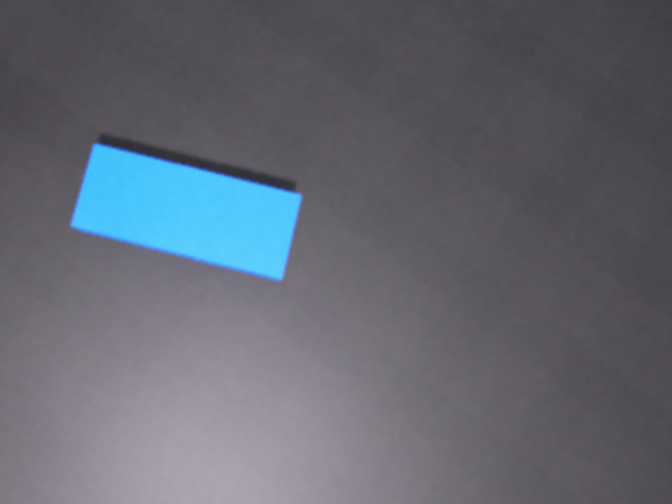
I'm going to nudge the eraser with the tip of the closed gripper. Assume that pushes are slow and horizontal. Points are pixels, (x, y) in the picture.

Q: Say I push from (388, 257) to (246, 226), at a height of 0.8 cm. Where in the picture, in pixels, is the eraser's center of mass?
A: (187, 213)

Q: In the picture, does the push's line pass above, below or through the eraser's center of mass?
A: Through it

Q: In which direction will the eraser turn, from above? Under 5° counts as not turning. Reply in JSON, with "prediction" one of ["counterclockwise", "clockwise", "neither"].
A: {"prediction": "neither"}
